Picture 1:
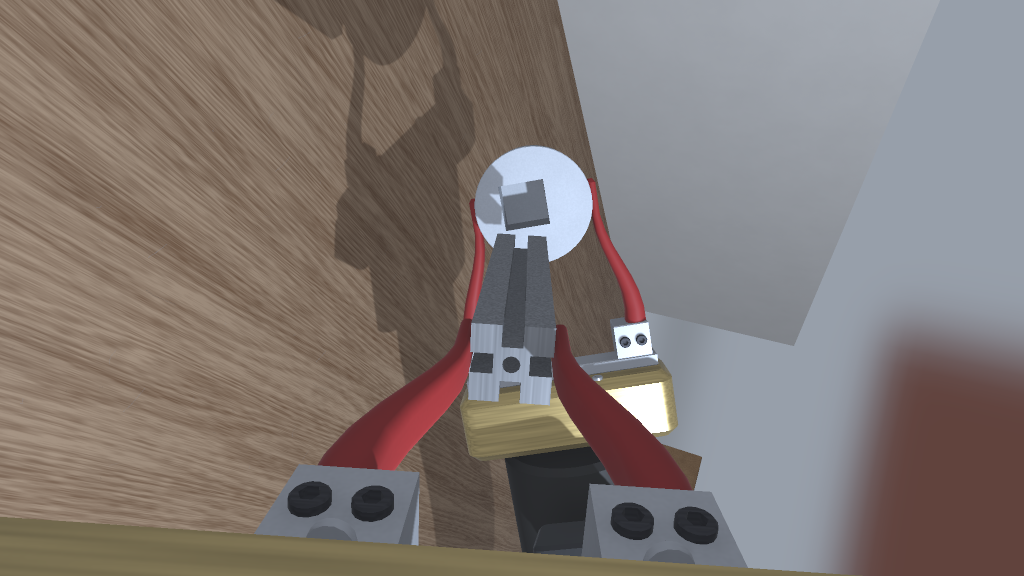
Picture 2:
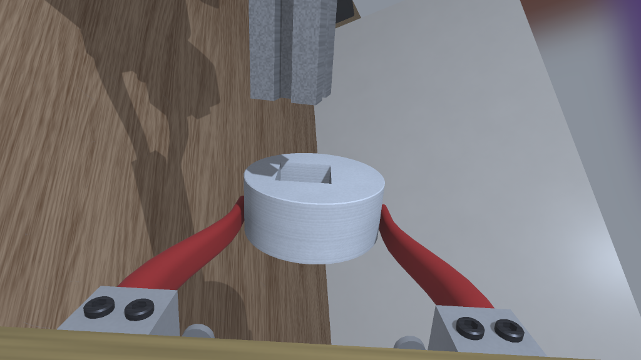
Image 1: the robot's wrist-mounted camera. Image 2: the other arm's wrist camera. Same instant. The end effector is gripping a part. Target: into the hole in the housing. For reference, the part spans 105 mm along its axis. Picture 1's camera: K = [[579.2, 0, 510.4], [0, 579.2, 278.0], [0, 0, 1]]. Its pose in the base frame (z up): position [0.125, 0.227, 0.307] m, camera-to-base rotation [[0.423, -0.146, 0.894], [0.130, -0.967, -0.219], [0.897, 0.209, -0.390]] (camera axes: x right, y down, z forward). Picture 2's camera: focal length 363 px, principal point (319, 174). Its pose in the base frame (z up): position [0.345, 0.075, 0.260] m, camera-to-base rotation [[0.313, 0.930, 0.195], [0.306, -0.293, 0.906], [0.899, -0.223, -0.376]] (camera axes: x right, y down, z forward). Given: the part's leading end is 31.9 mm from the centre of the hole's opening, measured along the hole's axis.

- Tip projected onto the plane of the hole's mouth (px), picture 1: (521, 244)
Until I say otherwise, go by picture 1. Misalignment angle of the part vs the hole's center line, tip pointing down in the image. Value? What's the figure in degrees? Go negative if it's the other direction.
-2
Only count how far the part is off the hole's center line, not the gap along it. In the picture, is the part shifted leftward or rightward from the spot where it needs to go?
It's shifted leftward.
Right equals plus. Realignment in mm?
1 mm
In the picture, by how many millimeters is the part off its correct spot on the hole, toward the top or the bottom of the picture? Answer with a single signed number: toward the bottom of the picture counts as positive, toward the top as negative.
+18 mm
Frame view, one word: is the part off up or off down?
down
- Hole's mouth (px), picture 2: (304, 172)
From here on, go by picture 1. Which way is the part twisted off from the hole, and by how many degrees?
Clockwise, 13°
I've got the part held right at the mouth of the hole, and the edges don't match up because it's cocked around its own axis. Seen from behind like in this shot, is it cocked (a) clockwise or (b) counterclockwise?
a
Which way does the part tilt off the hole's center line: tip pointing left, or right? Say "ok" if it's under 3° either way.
ok
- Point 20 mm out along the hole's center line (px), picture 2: (307, 122)
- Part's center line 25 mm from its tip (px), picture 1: (518, 274)
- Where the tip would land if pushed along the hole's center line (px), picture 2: (289, 189)
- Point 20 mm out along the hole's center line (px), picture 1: (523, 210)
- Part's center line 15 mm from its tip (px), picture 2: (294, 45)
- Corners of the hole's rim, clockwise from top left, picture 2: (281, 162), (330, 165), (331, 183), (274, 180)
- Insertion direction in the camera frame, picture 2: [-0.06, 0.93, 0.35]
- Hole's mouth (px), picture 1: (524, 205)
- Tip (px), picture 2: (293, 96)
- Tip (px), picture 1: (520, 258)
